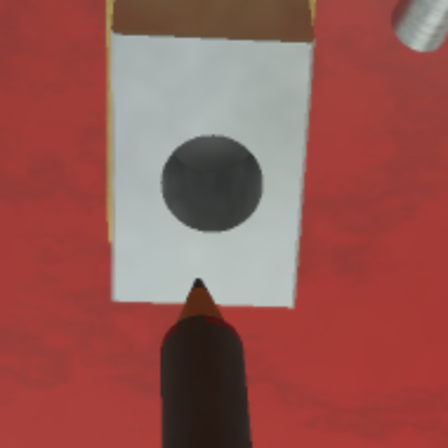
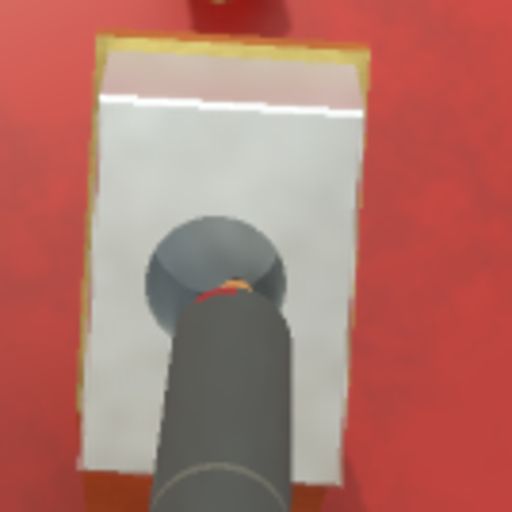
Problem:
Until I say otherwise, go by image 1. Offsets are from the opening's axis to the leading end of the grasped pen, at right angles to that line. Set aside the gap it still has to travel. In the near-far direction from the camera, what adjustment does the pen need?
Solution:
Move it nearer the camera.
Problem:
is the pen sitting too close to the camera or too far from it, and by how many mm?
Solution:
too far from the camera, 5.7 mm
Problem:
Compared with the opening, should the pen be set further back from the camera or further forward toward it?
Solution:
Further forward
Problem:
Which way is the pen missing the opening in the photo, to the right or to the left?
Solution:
It's missing it to the left.
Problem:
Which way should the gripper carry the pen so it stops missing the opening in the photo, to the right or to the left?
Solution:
It should carry it to the right.
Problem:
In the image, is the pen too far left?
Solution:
Yes
